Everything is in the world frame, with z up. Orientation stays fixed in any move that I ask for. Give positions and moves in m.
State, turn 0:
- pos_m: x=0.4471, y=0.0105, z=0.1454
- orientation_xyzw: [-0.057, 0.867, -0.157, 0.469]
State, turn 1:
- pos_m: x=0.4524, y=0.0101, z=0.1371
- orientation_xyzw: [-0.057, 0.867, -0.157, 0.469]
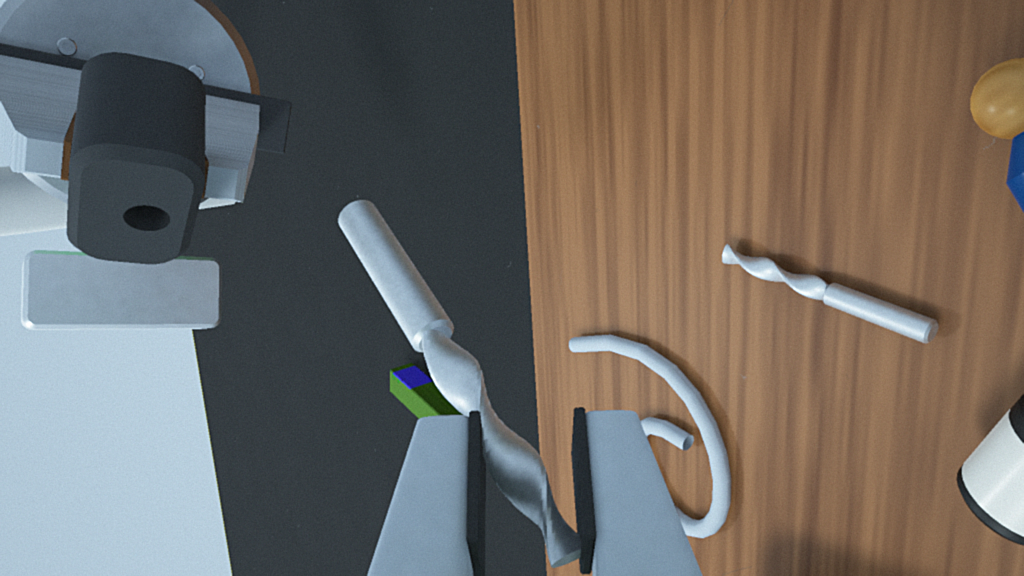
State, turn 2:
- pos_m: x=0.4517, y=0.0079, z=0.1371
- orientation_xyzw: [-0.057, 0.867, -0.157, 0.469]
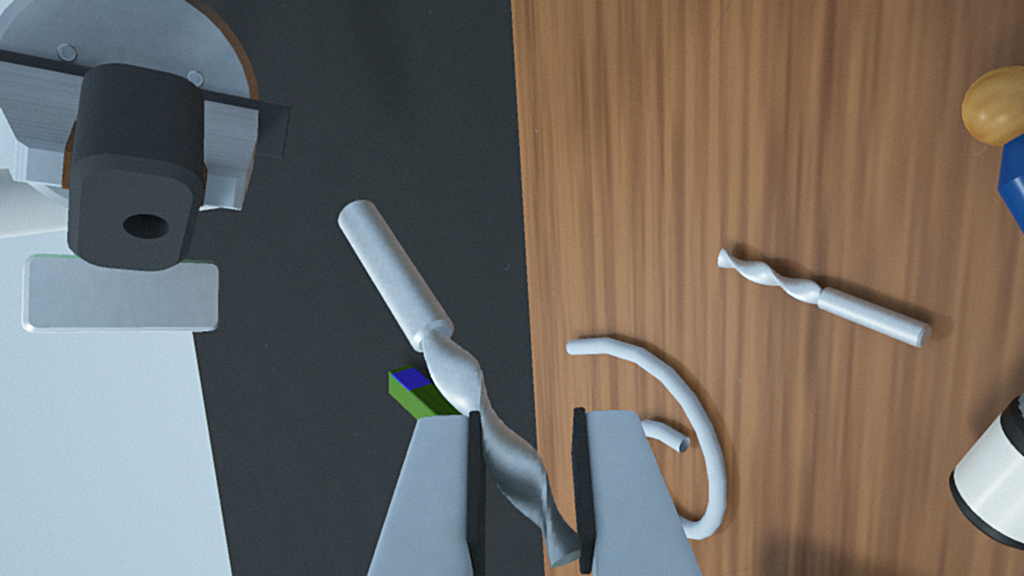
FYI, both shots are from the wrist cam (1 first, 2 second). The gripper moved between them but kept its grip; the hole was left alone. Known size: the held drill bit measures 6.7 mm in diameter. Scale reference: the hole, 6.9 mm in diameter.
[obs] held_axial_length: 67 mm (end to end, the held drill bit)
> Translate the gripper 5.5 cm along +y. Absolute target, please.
x=0.4517, y=0.0629, z=0.1371
